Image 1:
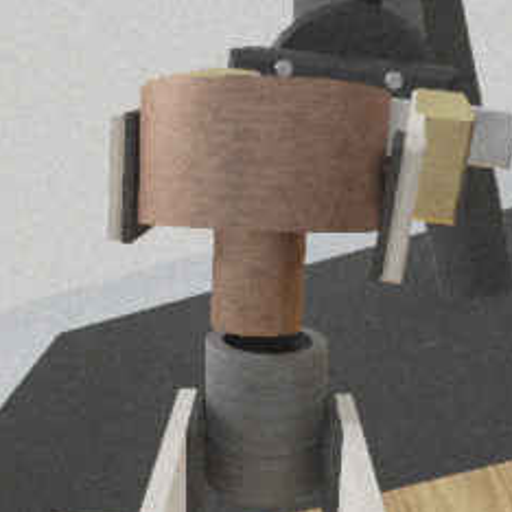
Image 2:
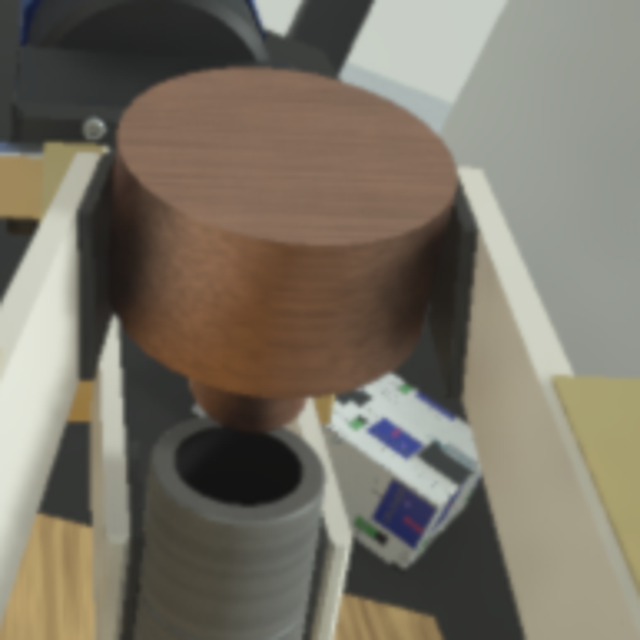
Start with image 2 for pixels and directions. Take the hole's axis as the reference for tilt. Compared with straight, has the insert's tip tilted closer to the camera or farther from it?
Farther from the camera.
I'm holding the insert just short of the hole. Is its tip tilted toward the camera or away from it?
Away from the camera.
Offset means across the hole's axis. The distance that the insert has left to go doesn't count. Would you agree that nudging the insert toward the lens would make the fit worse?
No
